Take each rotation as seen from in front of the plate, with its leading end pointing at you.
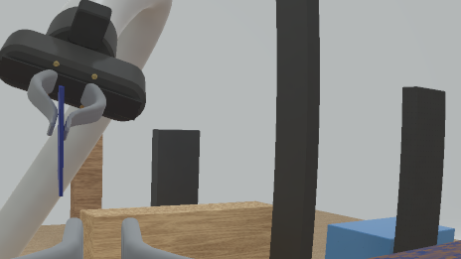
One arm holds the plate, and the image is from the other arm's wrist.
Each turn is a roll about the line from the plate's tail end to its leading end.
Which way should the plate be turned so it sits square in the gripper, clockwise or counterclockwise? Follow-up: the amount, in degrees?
18° clockwise
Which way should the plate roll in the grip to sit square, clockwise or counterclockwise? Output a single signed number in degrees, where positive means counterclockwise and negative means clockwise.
-18
